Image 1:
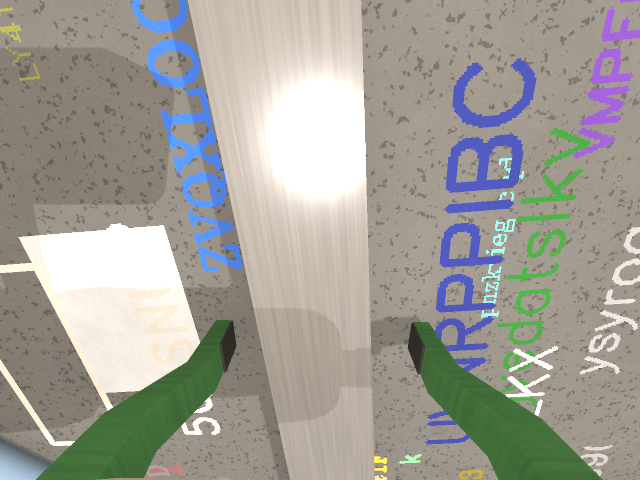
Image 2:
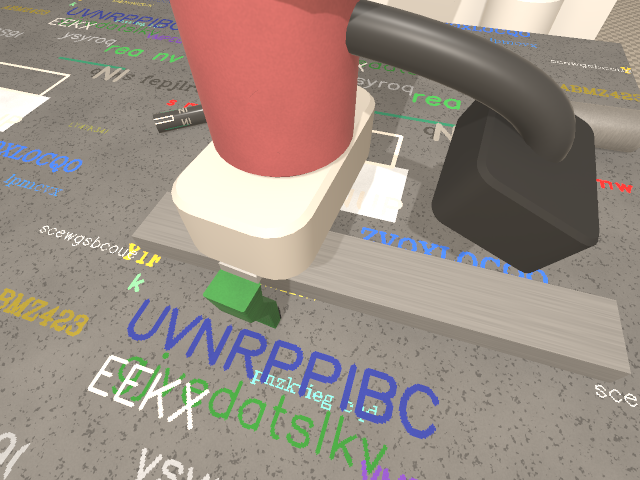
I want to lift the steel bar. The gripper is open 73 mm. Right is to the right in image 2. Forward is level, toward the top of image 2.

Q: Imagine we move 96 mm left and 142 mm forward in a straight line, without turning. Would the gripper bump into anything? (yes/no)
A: yes
